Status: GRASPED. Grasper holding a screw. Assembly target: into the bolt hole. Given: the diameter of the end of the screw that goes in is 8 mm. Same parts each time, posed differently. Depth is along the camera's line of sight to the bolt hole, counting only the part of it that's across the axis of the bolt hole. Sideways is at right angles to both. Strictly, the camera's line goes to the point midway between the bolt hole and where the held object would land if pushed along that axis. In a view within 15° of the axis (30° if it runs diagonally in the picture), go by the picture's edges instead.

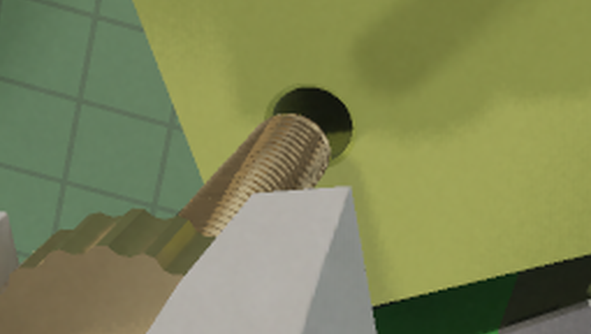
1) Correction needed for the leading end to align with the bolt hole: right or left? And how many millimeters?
0.0 mm
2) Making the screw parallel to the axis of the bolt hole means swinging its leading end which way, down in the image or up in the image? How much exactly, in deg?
0 deg
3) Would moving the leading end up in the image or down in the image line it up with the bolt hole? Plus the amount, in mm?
0.0 mm
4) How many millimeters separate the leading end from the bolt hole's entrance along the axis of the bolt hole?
7.6 mm

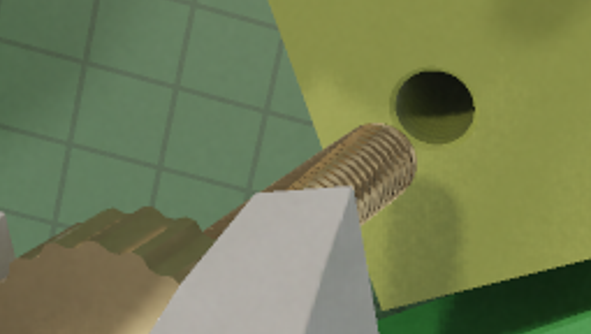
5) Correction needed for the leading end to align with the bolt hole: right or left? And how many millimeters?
right, 2.3 mm
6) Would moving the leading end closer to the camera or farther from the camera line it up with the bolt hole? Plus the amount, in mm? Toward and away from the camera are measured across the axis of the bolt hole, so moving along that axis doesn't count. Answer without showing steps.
closer, 2.6 mm
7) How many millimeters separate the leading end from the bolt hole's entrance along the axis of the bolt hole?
13.1 mm

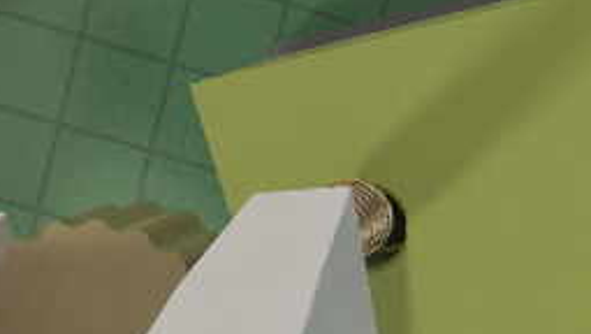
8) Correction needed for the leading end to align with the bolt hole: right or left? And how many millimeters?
0.0 mm
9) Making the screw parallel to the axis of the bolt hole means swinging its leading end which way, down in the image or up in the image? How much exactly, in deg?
0 deg
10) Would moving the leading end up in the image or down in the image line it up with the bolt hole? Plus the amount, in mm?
down, 1.8 mm
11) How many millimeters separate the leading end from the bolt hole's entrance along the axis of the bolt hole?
2.8 mm
